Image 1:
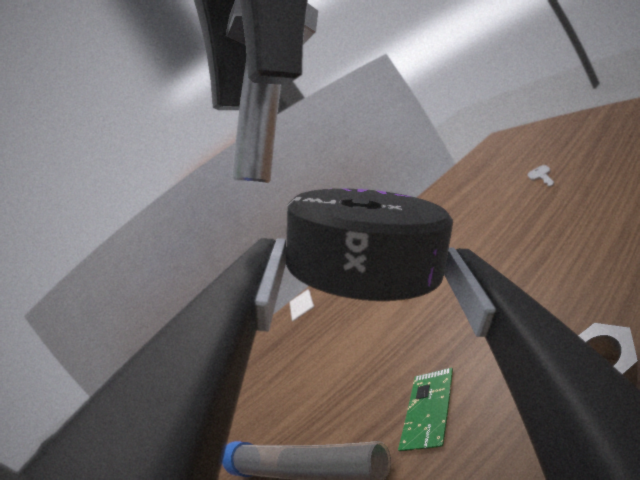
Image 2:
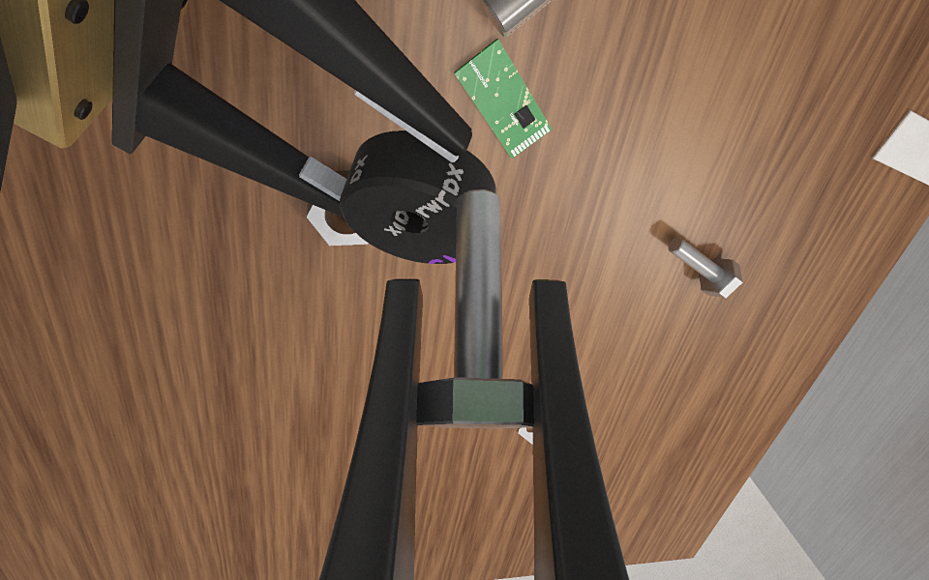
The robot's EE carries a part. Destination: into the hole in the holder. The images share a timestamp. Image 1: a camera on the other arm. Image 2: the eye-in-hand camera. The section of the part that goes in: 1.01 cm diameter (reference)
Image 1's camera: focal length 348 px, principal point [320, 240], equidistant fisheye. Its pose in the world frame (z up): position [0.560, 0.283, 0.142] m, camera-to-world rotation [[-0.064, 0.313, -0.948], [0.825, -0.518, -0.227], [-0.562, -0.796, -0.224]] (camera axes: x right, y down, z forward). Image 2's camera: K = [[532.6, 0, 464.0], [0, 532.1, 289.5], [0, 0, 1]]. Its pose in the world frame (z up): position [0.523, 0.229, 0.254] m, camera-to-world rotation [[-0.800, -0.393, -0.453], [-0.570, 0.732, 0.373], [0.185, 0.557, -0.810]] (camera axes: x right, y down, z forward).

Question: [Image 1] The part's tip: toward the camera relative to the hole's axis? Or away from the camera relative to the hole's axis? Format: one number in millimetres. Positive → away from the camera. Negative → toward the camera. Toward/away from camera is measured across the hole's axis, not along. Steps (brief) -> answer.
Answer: Image 1: leading end at [250, 182], hole at [361, 203]
Image 2: leading end at [479, 198], hole at [409, 222]
Let g be the gap along the axis, d the offset away from image 1's camera, and s the offset to the right in image 1
s ≈ -27.6 mm
In image 1 it looks 3.3 mm out along the axis: 0.98 g + 0.2 d + 0.03 s = 3.3
In image 2 it looks 13.6 mm across the axis (right is positive): 0.96 d - 0.27 s = 13.6
Solving: g = 2.9 mm, d = 6.4 mm
So: 6.4

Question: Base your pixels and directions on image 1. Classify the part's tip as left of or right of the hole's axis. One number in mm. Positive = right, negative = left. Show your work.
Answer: Leading end at [250, 182], hole at [361, 203]
Gap along the axis ≈ 3.0 mm
Pushed straight in, it lands at [250, 193]
Its miss has a component of 111.8 px left
Scale that way ≈ 4.05 px/mm
Offset = 111.8 / 4.05 = 27.6 mm
So: -27.6

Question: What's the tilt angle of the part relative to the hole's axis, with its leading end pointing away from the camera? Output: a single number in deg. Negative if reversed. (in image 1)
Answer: -14
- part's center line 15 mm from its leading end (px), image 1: [256, 125]
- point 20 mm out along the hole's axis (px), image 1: [367, 120]
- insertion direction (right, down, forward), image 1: [-0.06, 0.95, 0.32]
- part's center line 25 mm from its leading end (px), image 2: [478, 304]
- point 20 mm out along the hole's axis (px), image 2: [389, 288]
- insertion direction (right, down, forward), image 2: [0.20, -0.89, 0.42]
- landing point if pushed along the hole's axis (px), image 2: [481, 187]
